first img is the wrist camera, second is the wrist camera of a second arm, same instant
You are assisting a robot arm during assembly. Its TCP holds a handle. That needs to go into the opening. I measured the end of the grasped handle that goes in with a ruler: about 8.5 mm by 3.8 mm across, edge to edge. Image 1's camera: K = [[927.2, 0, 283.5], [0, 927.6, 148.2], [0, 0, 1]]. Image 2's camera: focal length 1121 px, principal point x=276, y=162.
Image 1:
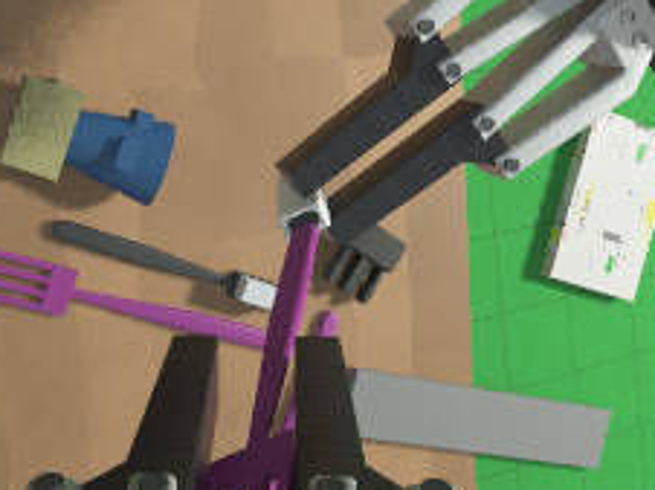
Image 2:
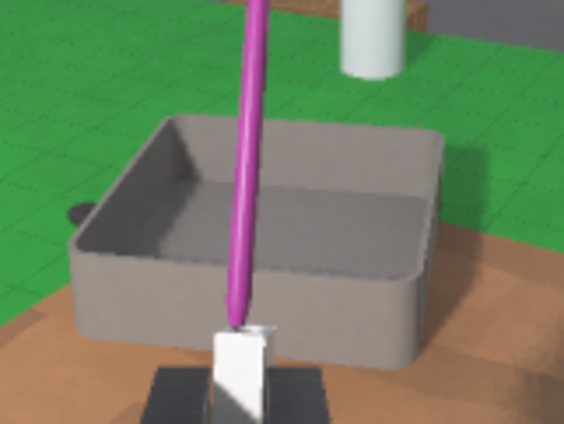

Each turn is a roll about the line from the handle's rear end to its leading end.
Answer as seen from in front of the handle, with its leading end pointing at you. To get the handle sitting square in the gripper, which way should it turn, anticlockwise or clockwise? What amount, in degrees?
31 degrees anticlockwise

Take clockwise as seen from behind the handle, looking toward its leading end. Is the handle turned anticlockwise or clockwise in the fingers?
anticlockwise
